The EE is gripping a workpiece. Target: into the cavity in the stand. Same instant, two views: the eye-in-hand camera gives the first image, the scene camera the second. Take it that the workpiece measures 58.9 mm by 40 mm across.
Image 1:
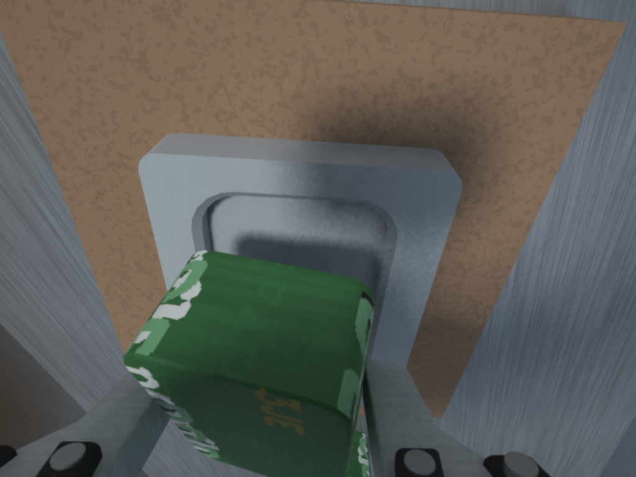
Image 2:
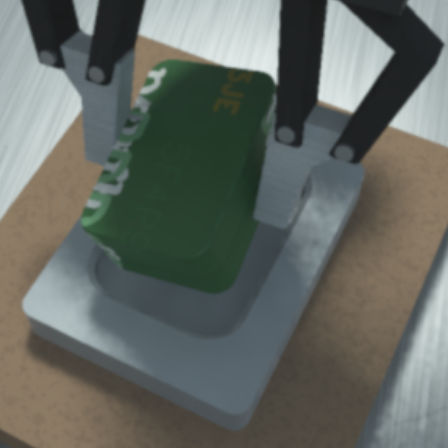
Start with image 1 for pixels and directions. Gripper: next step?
Tilt the workpiece's tail end 13 deg right and 12 deg to the near side, pivoting on its leading end. Roll it 4 deg clockwise, as seen from its tail end. Then guide it straight in.
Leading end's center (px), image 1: (288,338)
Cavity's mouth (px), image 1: (293,304)
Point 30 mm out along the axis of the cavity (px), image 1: (283,401)
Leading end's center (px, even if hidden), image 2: (204,193)
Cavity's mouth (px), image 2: (202,223)
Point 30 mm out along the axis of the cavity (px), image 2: (201,167)
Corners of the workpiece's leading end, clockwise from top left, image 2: (184,104), (297,123), (227,297), (110,264)
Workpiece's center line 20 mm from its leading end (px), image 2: (182,159)
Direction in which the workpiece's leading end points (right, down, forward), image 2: [0.33, 0.46, 0.83]
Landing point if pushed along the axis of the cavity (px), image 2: (204,218)
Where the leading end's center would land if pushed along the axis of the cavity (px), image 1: (292,299)

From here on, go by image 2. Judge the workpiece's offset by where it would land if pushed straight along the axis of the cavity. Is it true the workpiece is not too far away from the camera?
No

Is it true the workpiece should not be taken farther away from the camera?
Yes

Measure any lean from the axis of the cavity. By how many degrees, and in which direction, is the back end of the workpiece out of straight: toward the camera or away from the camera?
3°, toward the camera

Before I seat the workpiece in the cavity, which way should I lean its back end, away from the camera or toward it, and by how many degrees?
Away from the camera, by 3 degrees.
